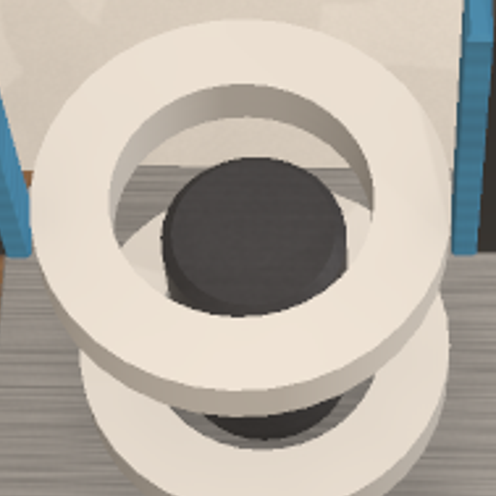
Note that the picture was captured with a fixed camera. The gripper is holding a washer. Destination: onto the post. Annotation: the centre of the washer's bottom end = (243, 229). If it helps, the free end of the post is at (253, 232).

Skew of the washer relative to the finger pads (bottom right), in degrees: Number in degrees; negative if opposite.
-2

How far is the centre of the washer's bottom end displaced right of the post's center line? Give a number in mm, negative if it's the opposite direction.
-1.0

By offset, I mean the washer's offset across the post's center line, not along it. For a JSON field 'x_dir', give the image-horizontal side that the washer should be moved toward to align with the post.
right

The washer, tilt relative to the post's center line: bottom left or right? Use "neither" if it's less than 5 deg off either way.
neither

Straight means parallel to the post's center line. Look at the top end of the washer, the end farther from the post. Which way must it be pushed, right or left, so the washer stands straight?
Left

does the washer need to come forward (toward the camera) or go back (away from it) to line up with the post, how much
back, 1.0 mm

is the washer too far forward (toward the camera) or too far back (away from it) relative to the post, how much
too far forward, 1.0 mm

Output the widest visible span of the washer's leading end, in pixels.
411 px

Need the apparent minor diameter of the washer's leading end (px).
361 px

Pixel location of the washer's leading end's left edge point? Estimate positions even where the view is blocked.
(37, 248)

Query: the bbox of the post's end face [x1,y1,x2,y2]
[171, 161, 334, 304]

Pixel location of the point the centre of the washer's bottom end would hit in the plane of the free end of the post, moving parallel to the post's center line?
(244, 241)

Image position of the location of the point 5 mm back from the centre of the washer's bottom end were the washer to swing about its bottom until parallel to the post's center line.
(240, 205)

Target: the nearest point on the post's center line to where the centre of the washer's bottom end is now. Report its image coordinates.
(251, 219)
